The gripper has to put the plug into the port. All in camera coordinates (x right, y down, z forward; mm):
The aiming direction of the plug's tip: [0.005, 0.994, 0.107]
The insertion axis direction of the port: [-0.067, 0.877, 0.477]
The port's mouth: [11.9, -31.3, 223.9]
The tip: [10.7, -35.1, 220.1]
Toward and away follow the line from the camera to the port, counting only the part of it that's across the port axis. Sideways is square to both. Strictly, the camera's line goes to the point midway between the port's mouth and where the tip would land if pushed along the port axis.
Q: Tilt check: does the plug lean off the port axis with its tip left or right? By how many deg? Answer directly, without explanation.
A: right, 6°
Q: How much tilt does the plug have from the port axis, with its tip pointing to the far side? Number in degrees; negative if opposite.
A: -22
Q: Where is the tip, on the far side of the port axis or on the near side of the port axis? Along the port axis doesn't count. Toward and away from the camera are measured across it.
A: near side
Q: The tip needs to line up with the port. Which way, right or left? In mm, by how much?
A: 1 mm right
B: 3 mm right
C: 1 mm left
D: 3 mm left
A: A
